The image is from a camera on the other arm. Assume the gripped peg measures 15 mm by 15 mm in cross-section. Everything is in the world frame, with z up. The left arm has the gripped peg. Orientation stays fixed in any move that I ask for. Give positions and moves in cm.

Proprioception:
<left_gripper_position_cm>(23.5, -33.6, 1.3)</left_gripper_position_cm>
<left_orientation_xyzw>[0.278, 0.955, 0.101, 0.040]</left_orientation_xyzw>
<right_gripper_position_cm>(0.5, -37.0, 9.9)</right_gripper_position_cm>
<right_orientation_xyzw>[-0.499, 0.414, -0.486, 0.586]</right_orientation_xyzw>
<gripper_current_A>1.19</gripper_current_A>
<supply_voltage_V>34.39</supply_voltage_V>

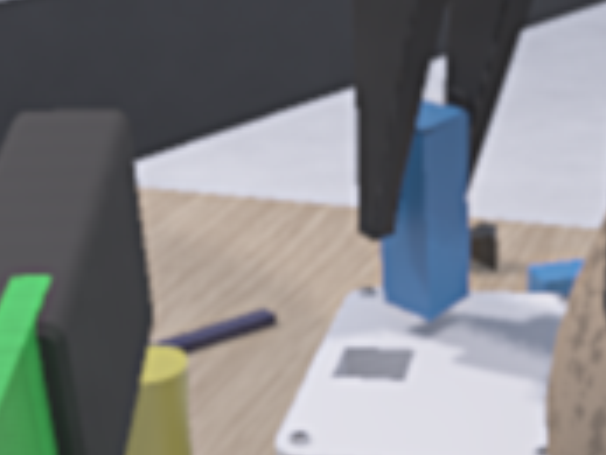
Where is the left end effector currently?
(23.5, -33.6, 1.3)

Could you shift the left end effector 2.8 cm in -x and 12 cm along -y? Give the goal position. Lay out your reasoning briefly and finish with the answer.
Now at (23.5, -33.6, 1.3)
Move by (-2.8, -12.0, 0.0)
x: 23.5 - 2.8 = 20.7
y: -33.6 - 12.0 = -45.6
z: 1.3 + 0.0 = 1.3
Final answer: (20.7, -45.6, 1.3)
